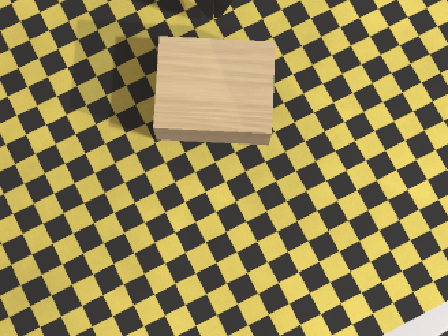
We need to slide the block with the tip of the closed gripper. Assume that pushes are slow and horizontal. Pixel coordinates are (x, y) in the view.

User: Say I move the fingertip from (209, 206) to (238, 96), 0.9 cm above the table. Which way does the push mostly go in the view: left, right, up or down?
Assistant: up

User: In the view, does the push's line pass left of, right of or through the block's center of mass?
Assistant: Right of it

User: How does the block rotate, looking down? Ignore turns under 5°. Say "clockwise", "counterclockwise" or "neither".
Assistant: counterclockwise
